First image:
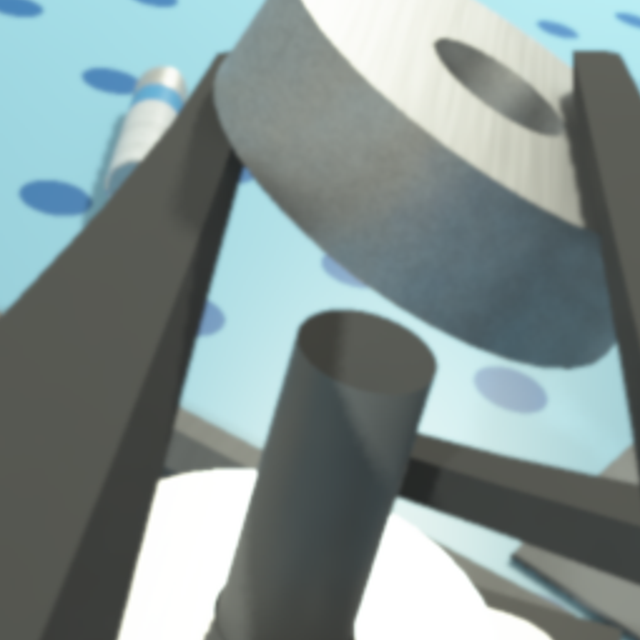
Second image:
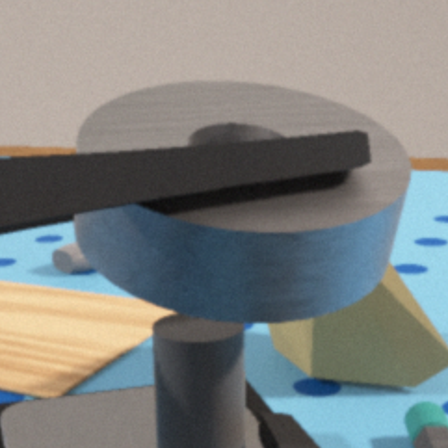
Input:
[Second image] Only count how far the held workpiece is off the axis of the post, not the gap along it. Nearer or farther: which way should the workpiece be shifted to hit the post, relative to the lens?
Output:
Nearer
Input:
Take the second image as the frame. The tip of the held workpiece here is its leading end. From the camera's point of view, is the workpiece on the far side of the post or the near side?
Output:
The far side
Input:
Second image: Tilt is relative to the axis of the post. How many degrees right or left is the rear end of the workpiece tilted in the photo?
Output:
7.1° right.
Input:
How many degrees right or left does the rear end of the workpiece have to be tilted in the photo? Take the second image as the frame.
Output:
7.1° left.
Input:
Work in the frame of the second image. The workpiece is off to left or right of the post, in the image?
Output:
Right
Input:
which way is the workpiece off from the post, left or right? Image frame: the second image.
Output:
right
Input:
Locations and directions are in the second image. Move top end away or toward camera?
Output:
away
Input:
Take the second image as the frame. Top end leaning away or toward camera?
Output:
toward
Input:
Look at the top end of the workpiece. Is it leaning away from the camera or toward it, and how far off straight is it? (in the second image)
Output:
Toward the camera, 16.4 degrees
